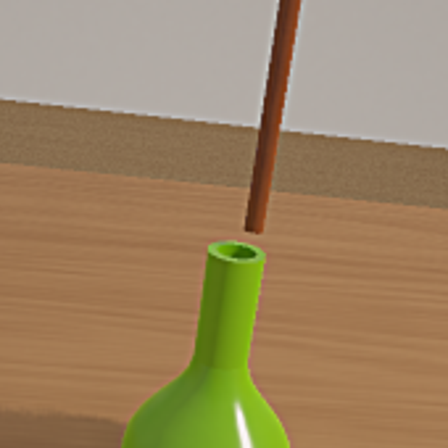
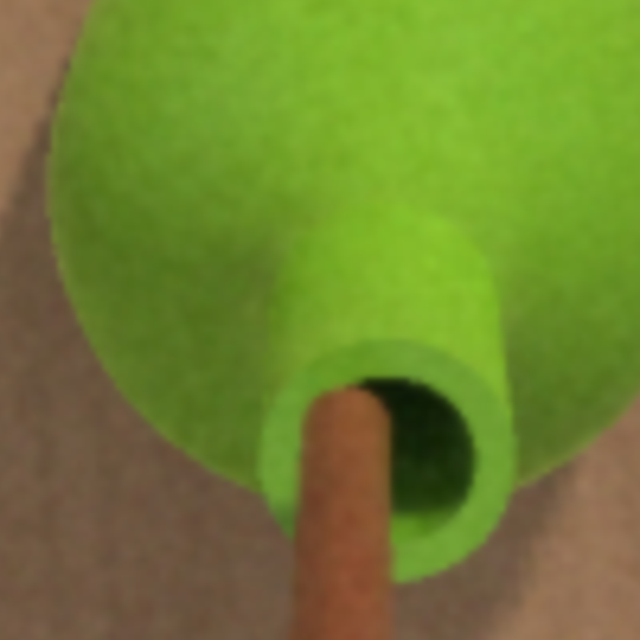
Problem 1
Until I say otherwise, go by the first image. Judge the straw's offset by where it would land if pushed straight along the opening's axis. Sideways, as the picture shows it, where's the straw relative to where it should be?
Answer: Too far right
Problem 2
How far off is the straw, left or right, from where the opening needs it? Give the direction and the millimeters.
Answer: 3.5 mm right
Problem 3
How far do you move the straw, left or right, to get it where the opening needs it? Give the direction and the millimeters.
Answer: 3.5 mm left
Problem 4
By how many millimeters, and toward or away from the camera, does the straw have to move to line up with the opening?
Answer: 2.8 mm toward the camera.
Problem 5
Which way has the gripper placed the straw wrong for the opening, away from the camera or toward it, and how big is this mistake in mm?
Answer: Away from the camera, 2.8 mm.
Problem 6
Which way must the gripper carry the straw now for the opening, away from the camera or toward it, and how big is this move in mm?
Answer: Toward the camera, 2.8 mm.
